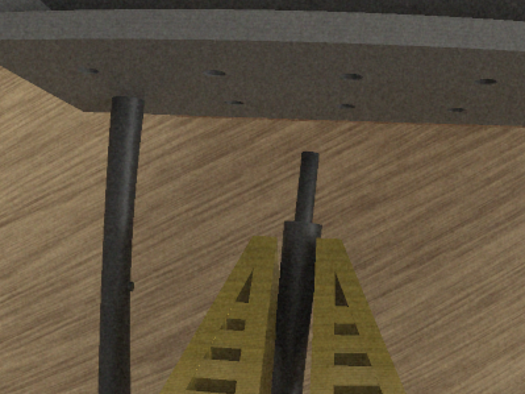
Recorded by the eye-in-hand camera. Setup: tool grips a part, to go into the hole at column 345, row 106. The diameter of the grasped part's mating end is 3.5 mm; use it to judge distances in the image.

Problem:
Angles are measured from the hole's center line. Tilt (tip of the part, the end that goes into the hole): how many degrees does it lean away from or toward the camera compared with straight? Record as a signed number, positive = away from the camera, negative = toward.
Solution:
4°
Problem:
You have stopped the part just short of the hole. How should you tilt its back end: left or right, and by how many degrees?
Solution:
Right, 4°
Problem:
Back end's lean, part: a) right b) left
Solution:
b
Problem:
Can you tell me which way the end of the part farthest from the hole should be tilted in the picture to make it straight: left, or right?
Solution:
Right
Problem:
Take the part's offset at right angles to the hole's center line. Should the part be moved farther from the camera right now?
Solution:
Yes
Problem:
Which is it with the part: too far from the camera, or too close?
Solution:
Too close to the camera, 6 mm.
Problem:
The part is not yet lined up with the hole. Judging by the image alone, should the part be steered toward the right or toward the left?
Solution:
Toward the right
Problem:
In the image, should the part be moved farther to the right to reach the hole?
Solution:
Yes
